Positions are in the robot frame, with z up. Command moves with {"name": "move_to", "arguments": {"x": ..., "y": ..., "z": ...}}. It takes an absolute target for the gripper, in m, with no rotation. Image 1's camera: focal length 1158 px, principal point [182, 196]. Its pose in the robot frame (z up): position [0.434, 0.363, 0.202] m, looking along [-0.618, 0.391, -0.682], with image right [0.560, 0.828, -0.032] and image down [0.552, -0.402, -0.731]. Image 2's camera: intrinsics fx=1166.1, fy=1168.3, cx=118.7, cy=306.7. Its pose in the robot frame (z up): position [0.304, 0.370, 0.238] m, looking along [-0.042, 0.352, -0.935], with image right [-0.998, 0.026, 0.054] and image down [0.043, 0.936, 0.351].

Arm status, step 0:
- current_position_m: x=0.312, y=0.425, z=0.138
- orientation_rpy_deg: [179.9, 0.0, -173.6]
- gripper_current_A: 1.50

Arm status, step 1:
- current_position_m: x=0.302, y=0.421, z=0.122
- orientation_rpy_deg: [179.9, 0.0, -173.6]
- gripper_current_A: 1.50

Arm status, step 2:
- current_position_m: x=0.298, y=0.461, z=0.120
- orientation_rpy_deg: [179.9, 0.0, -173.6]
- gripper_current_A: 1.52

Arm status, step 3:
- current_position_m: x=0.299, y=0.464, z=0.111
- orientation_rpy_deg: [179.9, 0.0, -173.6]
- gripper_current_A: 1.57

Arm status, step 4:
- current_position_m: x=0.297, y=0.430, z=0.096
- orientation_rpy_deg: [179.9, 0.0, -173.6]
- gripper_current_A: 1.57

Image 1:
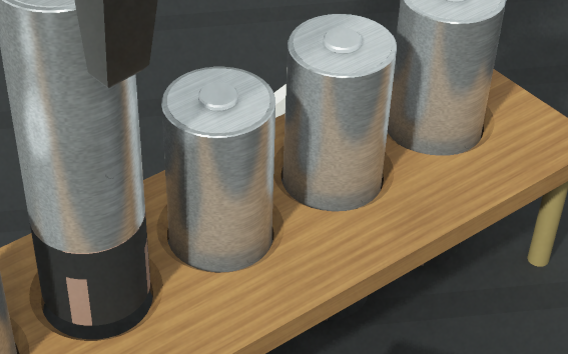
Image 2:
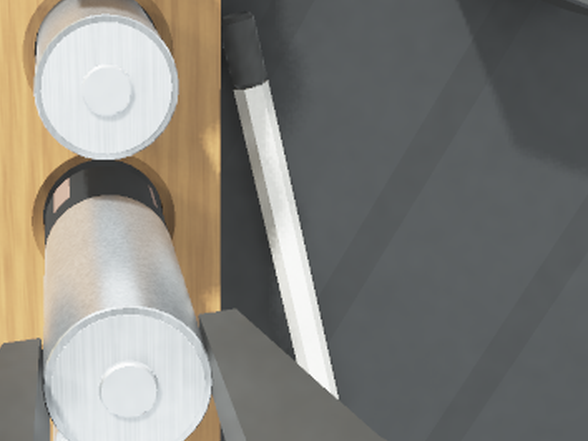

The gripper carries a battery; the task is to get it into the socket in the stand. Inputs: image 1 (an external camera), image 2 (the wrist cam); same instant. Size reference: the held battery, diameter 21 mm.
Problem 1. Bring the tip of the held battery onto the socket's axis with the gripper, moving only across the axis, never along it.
{"name": "move_to", "arguments": {"x": 0.297, "y": 0.430, "z": 0.096}}
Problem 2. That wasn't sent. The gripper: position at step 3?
x=0.299, y=0.464, z=0.111
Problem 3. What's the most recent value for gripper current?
1.57 A
